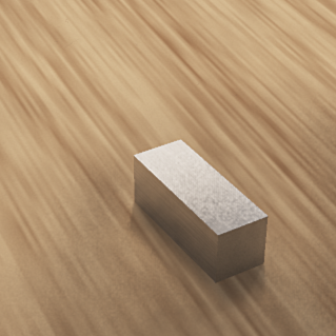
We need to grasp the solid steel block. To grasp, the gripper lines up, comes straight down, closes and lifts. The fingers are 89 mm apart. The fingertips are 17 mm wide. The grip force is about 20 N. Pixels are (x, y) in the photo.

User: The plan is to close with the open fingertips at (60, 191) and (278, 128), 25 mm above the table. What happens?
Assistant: The fingers miss it, and close on air.
